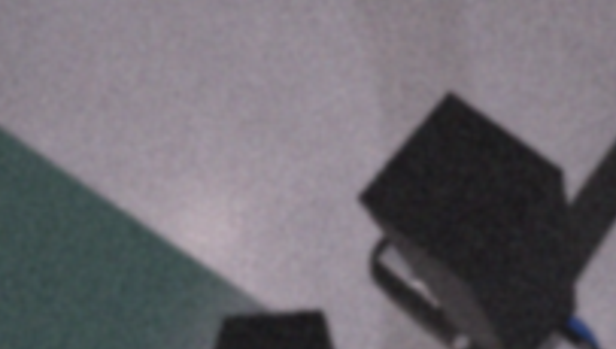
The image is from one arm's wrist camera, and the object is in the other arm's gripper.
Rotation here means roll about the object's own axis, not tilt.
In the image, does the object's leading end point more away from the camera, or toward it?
Toward
